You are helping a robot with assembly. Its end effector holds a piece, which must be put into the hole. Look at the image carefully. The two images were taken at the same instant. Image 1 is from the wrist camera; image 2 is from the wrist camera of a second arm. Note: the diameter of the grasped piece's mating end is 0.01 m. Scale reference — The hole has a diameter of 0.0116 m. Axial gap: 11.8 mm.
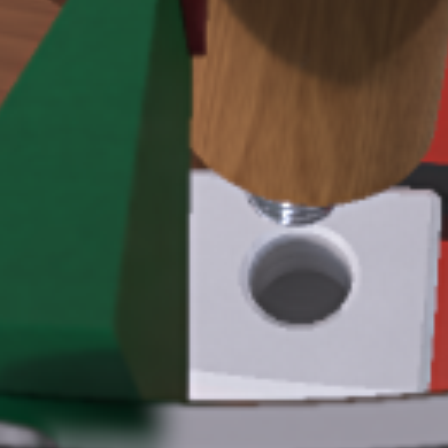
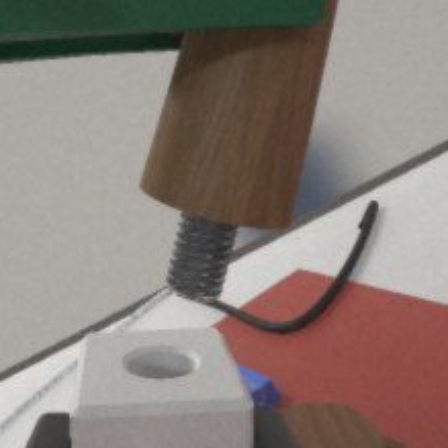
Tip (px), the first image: [292, 192]
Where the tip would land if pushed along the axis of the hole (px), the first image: [296, 230]
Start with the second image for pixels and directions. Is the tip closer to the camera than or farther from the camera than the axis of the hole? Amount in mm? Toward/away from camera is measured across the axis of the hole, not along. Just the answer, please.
Farther, 2 mm
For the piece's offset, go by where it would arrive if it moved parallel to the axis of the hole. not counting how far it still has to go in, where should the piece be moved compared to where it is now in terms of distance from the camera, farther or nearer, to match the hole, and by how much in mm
nearer, 2 mm
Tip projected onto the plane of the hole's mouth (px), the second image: [193, 356]
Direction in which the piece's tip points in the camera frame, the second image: [-0.22, 0.95, 0.22]
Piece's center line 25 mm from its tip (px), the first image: [317, 37]
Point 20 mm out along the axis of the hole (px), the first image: [293, 213]
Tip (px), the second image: [192, 289]
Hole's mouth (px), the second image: [161, 360]
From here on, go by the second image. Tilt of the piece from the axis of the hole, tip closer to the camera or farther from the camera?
Farther
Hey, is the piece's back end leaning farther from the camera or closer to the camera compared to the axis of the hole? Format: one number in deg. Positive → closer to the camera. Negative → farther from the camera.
4.6
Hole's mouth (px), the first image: [299, 275]
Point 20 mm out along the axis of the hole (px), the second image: [158, 243]
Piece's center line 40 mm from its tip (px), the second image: [253, 48]
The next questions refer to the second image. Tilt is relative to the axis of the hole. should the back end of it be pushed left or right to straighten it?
left
